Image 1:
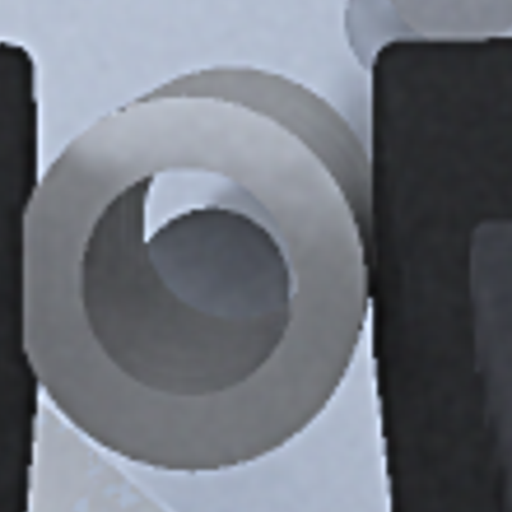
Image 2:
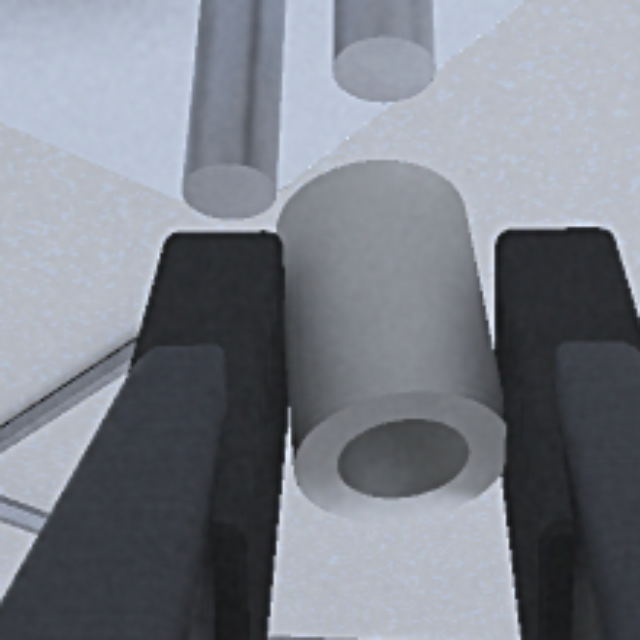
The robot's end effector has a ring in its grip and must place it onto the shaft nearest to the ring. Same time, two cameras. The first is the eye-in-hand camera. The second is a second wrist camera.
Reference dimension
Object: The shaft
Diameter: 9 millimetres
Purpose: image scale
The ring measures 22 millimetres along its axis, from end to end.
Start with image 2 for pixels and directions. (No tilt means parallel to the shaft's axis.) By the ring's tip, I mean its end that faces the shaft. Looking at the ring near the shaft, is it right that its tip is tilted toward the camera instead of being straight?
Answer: No
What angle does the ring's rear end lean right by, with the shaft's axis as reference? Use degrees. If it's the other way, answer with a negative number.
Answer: 6.1
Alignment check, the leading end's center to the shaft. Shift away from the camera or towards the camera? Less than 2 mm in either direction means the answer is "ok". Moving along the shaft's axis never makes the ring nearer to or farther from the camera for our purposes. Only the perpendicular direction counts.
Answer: Towards
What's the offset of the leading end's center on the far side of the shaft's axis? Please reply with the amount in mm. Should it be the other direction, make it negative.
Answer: 3.7
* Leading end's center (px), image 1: (234, 222)
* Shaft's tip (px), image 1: (211, 291)
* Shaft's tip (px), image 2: (384, 70)
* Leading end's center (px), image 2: (371, 223)
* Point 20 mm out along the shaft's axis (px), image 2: (385, 273)
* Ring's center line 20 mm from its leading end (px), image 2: (400, 439)
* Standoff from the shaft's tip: 13.1 mm
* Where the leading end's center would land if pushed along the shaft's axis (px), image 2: (370, 96)
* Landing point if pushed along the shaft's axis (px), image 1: (231, 223)
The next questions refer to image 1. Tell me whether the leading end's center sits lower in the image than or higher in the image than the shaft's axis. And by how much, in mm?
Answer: Higher, 3.7 mm
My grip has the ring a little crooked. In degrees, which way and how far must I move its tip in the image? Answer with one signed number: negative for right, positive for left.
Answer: 6.1°
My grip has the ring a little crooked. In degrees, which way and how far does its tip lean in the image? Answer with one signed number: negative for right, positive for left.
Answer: -6.1°
